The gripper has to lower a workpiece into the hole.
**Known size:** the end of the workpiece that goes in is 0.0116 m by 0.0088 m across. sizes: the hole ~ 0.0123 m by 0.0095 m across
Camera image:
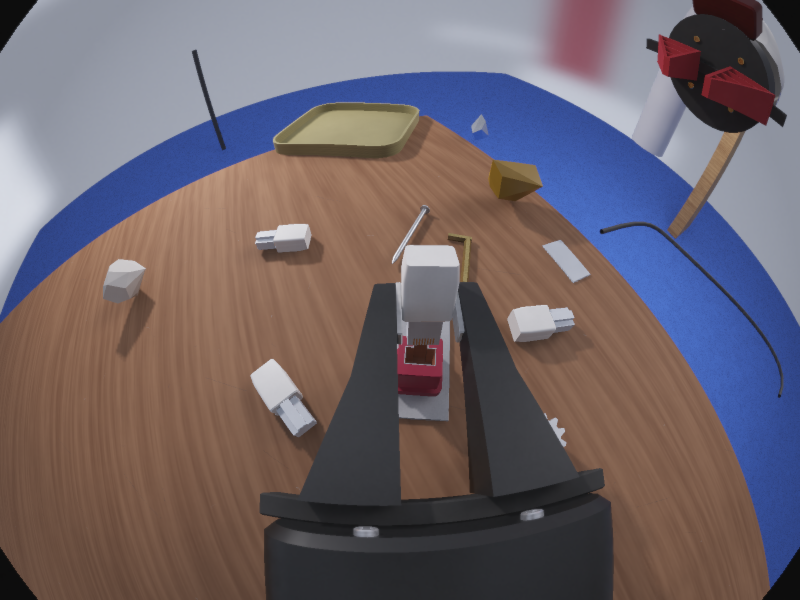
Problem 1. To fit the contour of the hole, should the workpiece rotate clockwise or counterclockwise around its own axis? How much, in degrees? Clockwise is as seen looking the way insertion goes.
clockwise, 6 deg

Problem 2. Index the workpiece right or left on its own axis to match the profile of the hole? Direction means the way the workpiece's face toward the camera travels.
left

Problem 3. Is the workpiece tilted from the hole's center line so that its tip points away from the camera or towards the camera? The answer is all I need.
towards

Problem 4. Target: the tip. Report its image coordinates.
(422, 338)

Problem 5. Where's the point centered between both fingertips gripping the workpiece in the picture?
(425, 287)

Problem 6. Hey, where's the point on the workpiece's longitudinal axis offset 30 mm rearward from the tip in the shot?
(429, 274)

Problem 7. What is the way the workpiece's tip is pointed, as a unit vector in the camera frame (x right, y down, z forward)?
[-0.02, 0.73, 0.68]

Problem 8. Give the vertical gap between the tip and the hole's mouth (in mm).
14.6 mm

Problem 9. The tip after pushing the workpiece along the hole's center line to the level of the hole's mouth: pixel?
(419, 354)
